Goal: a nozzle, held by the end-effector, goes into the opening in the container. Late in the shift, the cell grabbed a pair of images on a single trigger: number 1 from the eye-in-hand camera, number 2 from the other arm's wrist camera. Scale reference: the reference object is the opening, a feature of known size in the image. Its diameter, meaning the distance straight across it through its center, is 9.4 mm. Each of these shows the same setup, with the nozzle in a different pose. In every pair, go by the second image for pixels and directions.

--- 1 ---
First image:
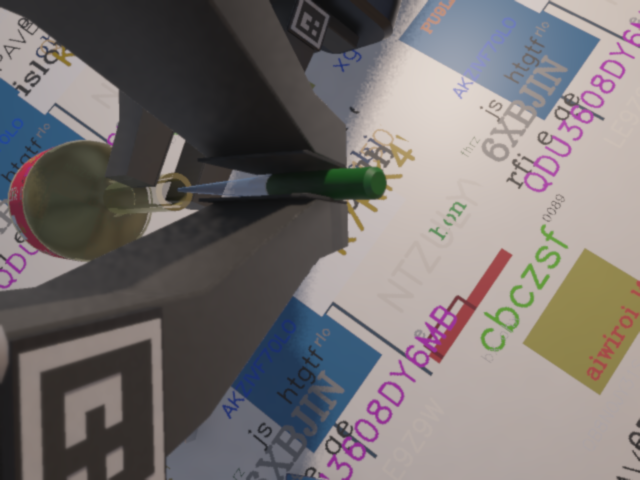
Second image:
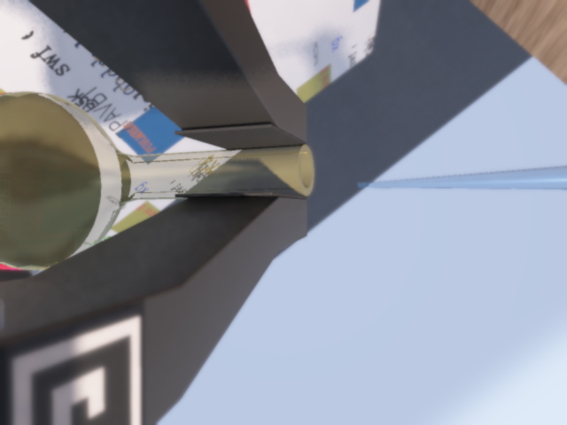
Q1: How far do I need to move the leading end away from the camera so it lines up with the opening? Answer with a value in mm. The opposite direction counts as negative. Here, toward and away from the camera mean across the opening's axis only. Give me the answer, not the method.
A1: -1

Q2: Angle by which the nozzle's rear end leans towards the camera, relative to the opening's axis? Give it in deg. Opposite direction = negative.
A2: -2

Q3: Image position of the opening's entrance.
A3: [306, 170]

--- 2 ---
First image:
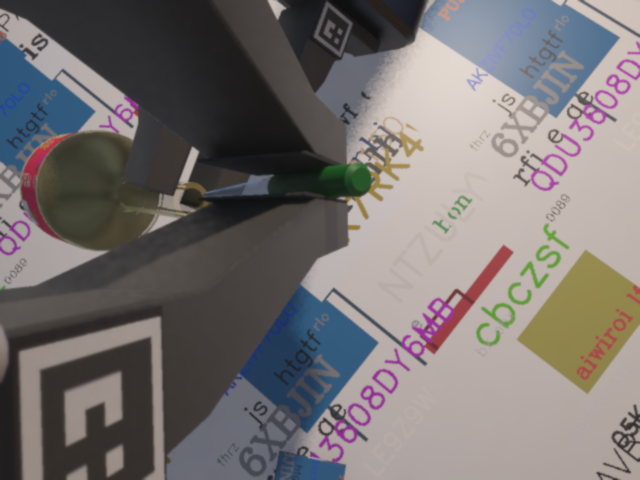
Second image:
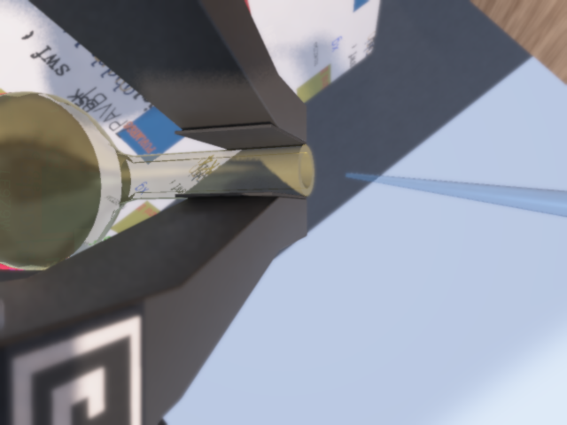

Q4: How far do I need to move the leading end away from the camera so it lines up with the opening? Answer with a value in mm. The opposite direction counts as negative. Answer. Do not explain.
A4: 2

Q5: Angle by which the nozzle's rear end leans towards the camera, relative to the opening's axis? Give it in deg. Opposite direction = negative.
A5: 2

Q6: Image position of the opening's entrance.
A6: [306, 170]

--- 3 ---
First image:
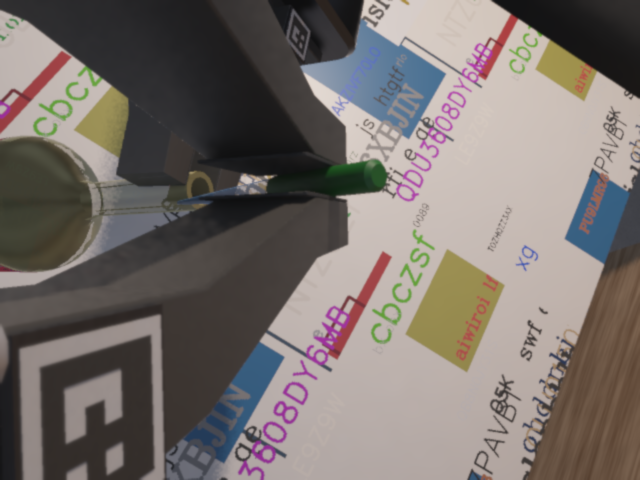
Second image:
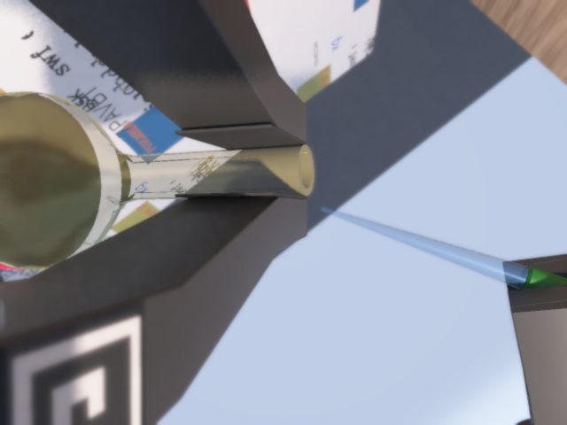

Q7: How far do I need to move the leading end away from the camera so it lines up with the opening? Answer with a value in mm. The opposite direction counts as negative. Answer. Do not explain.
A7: -8

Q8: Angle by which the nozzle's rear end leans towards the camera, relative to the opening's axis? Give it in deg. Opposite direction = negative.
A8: -6

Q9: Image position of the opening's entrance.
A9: [306, 170]

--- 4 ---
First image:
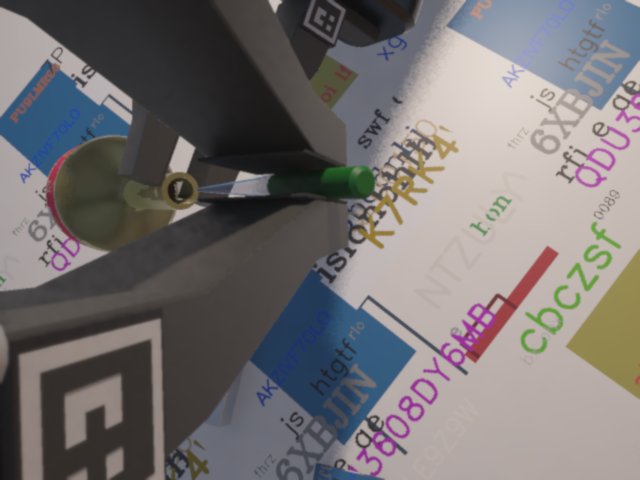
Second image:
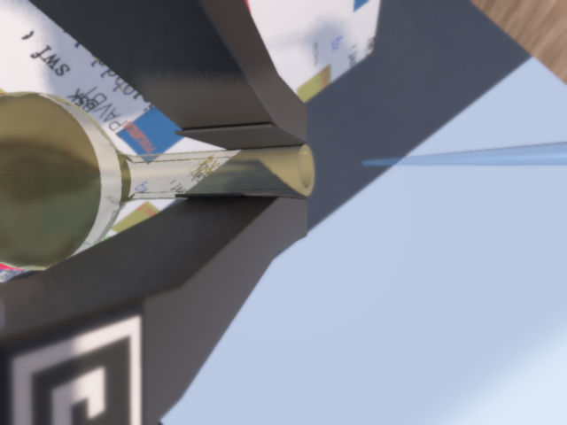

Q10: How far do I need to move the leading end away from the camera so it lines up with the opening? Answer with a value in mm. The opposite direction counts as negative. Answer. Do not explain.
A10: 0

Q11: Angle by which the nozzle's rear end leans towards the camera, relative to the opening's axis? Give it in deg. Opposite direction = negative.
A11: 0

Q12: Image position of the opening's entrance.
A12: [306, 170]

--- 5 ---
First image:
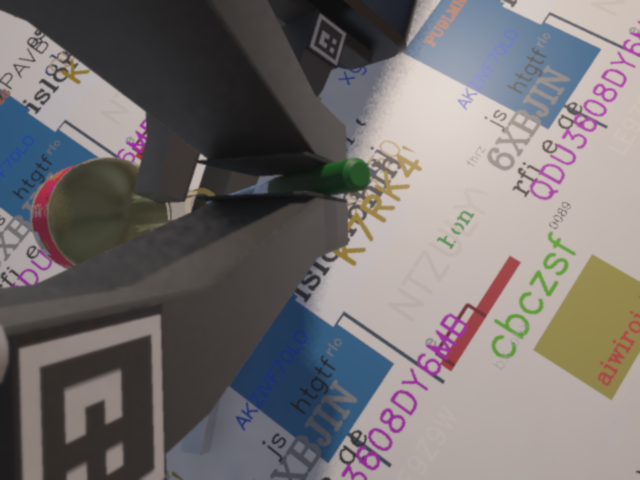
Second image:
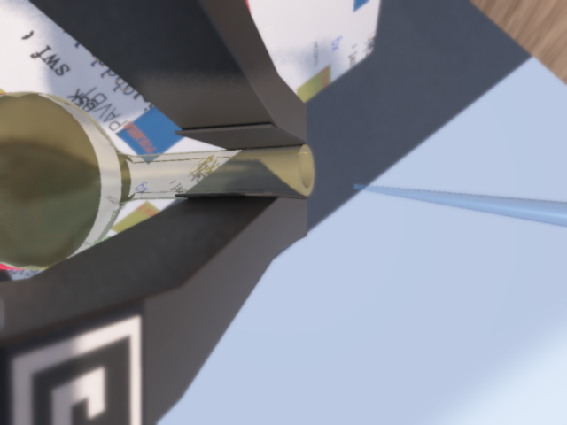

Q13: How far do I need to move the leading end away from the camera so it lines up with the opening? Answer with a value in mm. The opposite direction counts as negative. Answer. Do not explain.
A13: -1

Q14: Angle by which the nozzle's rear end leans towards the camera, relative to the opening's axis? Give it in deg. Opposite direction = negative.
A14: -2

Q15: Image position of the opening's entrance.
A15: [306, 170]

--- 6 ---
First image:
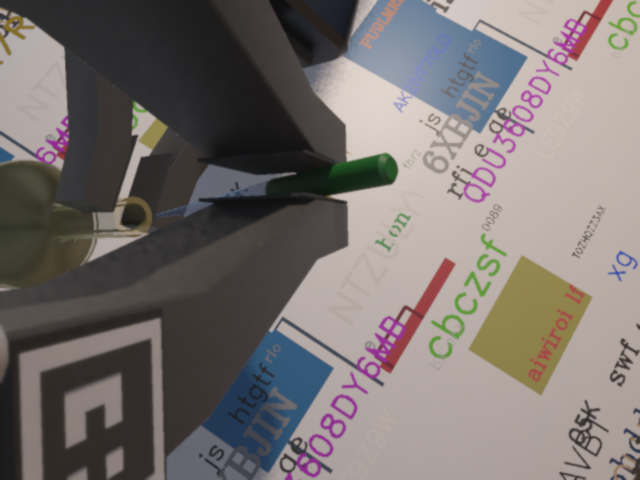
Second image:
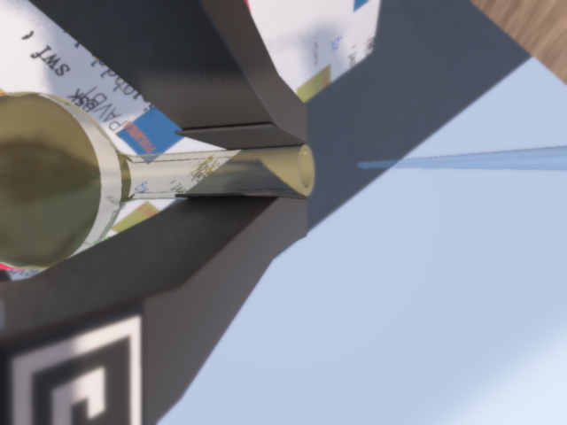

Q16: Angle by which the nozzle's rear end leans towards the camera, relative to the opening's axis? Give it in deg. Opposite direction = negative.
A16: 4

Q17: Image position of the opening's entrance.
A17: [306, 170]
